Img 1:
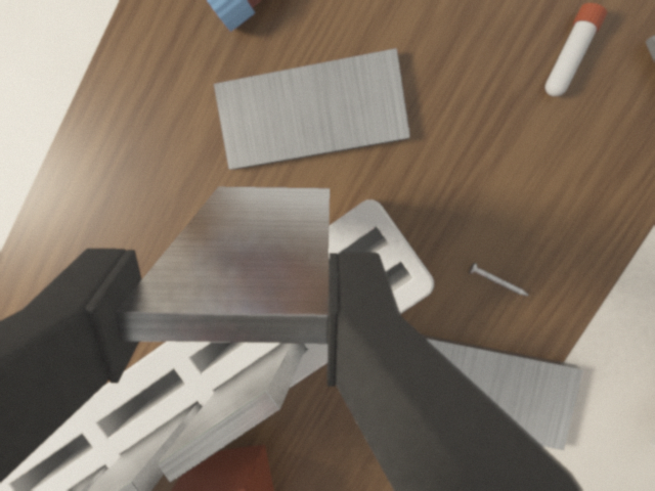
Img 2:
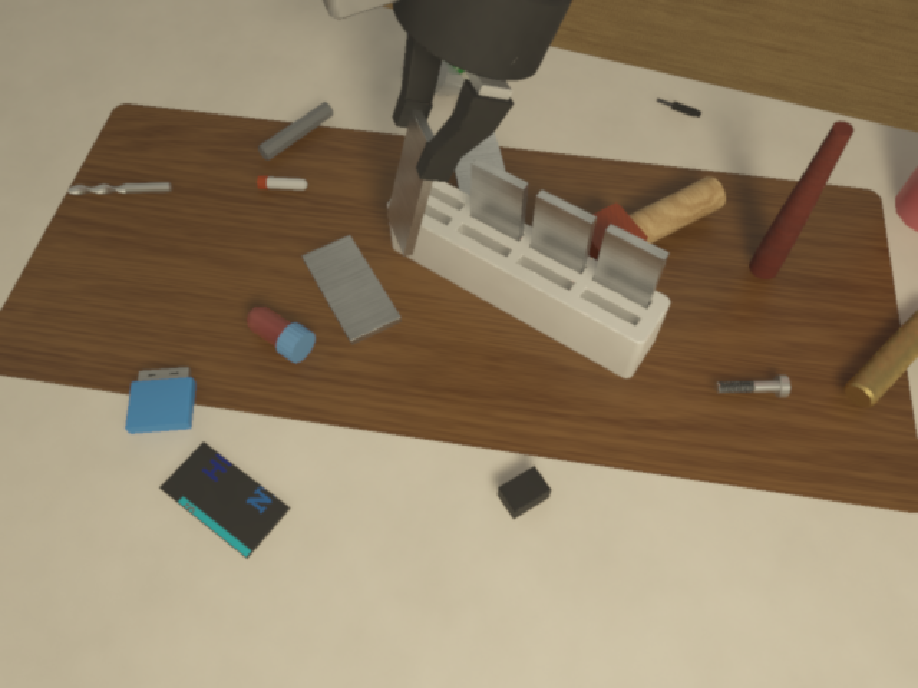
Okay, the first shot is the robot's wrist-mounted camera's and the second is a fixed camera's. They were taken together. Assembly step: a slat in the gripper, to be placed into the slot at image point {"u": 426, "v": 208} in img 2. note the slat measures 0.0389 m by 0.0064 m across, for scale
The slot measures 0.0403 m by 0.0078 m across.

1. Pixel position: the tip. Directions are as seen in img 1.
(274, 196)
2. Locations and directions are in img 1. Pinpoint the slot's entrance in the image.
(338, 266)
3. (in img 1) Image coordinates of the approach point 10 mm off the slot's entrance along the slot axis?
(336, 270)
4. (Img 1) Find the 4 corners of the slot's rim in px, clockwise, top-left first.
(288, 288), (376, 226), (388, 243), (300, 304)
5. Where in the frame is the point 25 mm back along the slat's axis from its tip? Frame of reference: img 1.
(264, 220)
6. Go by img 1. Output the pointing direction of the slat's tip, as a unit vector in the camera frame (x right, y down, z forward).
[0.00, -0.38, 0.92]
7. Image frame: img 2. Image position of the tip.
(399, 235)
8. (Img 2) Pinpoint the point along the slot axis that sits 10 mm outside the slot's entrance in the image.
(425, 199)
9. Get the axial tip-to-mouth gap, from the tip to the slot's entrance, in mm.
8.1 mm
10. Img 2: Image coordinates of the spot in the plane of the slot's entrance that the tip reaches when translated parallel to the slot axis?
(400, 242)
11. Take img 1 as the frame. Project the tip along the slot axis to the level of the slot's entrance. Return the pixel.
(278, 196)
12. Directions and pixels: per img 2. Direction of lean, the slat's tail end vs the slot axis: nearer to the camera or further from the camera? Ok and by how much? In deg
further, 9 deg
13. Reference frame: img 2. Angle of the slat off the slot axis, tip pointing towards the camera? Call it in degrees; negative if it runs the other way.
9
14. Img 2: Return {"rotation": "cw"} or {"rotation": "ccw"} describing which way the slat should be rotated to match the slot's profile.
{"rotation": "ccw"}
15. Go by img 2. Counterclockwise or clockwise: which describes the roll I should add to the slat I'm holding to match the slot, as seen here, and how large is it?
Counterclockwise, 37°.
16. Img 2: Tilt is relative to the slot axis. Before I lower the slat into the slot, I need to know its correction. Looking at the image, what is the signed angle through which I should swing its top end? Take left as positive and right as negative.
16°
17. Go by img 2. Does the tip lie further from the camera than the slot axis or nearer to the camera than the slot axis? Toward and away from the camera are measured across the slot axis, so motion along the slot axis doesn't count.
nearer
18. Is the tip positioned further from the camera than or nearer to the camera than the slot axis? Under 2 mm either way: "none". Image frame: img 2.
nearer
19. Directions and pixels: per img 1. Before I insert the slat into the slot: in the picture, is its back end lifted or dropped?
Dropped
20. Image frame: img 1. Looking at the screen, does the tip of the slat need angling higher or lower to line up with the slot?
Lower
